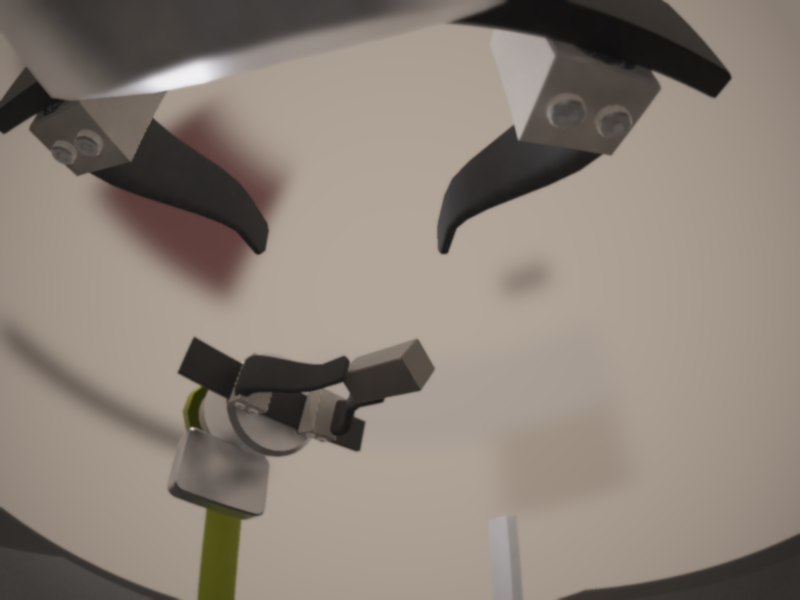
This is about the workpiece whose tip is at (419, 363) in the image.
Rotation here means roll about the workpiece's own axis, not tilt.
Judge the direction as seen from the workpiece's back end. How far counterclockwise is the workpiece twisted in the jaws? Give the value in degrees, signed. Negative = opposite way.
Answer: 31
